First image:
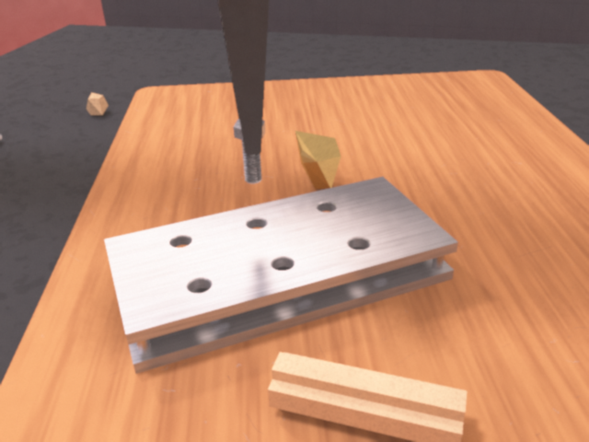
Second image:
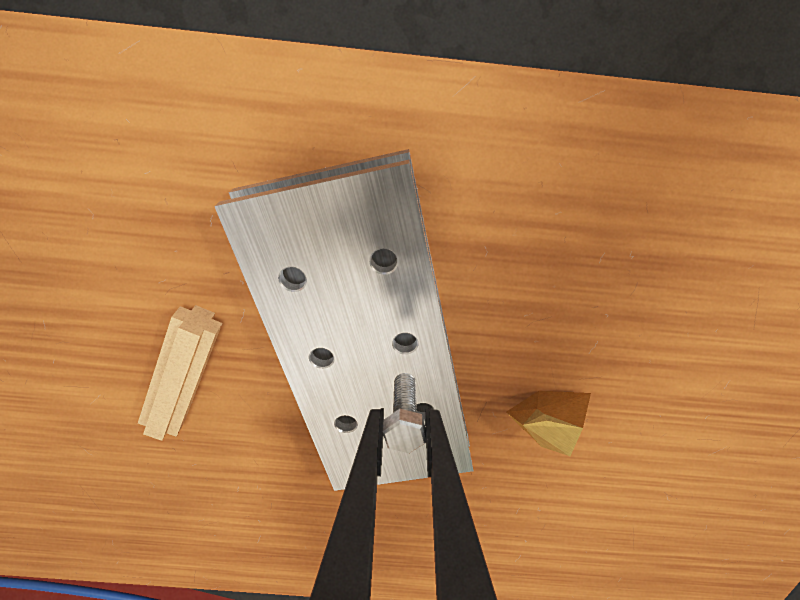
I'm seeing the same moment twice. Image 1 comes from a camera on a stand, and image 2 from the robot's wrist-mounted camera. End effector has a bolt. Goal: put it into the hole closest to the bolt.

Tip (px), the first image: [253, 179]
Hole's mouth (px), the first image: [256, 223]
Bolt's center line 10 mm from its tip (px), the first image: [251, 160]
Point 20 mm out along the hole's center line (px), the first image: [253, 186]
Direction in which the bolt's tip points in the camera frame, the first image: [0.03, 0.84, 0.54]
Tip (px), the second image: [404, 381]
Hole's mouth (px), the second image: [405, 343]
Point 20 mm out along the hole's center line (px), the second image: [405, 374]
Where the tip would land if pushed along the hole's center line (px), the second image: [405, 343]
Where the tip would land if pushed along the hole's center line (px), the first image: [256, 223]
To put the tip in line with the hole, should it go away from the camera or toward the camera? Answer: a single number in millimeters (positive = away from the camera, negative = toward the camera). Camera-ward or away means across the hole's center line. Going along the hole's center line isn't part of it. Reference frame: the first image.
0
